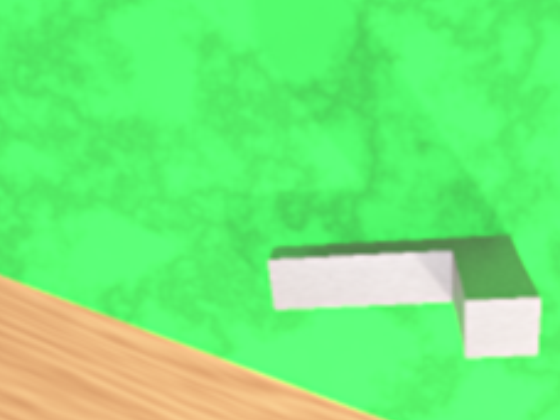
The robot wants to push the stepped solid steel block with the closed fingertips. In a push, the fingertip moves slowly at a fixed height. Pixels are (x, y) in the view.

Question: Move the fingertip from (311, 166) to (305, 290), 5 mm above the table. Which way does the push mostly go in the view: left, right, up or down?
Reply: down

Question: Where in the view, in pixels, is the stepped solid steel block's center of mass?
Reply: (432, 283)

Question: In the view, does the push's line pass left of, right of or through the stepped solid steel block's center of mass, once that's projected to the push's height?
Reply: Left of it

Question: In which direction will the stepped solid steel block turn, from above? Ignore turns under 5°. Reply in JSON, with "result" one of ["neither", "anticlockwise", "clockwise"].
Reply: {"result": "anticlockwise"}
